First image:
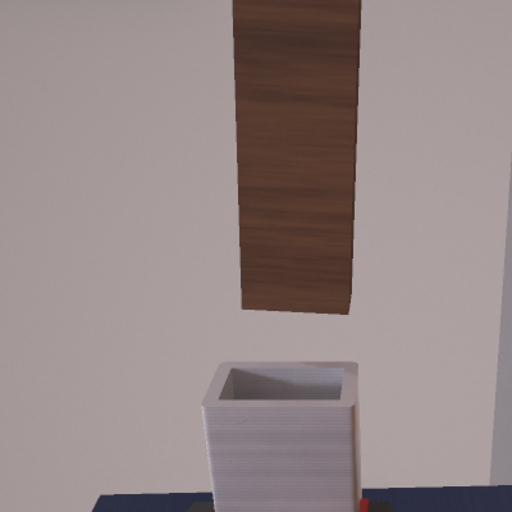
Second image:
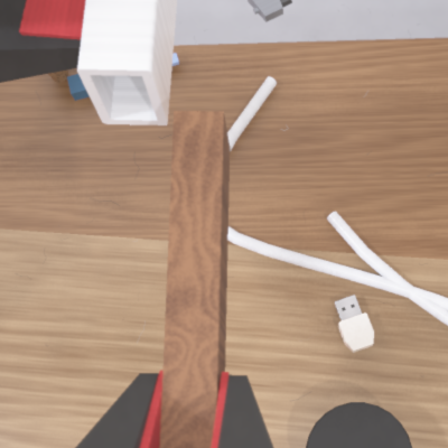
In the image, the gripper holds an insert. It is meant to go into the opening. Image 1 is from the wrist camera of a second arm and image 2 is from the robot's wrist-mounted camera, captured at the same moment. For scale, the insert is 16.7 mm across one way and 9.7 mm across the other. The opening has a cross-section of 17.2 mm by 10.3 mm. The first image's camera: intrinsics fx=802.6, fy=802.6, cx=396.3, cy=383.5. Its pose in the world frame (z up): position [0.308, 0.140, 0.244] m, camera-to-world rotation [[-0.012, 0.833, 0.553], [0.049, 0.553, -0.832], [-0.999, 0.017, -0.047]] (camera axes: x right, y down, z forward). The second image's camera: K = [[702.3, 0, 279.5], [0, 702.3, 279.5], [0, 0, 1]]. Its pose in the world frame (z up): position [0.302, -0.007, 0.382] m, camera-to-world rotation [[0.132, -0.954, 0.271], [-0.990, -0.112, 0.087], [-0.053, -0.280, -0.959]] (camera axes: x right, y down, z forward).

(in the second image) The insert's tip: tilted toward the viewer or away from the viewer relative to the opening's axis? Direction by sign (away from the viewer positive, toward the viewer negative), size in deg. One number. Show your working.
Tip at [203, 129]
50 mm back along its center line: [195, 374]
If it were straight, that would be at [188, 372]
The difference has a component of 2.3 px away from the viewer
At about 0.9 px/mm, that's 2.3 / 0.9 = 2.6 mm
Its back end leans asin(2.6 / 50) = 3° that way, so its tip points toward the viewer
Answer: -3
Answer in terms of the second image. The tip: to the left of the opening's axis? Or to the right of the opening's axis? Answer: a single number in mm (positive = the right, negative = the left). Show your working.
Tip at [203, 129], opening at [125, 99]
Gap along the axis ≈ 6.4 mm
Pushed straight in, it lands at [205, 102]
Its miss has a component of 79.9 px to the right
Scale that way ≈ 4.9 px/mm
Offset = 79.9 / 4.9 = 16.3 mm
Answer: 16.3
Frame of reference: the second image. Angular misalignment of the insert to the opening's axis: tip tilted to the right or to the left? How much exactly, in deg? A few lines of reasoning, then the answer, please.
Tip at [203, 129]
50 mm back along its center line: [195, 374]
If it were straight, that would be at [188, 372]
The difference has a component of 8.4 px to the right
At about 5.37 px/mm, that's 8.4 / 5.37 = 1.6 mm
Its back end leans asin(1.6 / 50) = 2° that way, so its tip points to the left
Answer: 2° left
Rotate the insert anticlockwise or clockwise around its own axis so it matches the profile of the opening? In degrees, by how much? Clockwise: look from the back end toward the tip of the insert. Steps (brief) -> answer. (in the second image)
Across its tip, its midline runs from [179, 129] to [227, 130]
Matched to the opening, that would run from [179, 129] to [227, 130]
So it's rolled about 0°
Answer: 0°
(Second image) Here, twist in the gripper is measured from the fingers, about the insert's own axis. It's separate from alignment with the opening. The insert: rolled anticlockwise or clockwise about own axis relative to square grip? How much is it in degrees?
0°
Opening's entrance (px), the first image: [283, 383]
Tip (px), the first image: [298, 301]
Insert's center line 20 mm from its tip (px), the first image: [298, 176]
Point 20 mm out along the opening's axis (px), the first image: [274, 251]
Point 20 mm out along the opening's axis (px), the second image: [116, 187]
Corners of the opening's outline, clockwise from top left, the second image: [89, 75], [142, 76], [157, 120], [110, 119]
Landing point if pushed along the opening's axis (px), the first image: [300, 337]
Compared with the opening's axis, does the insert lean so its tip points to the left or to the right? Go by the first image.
Left
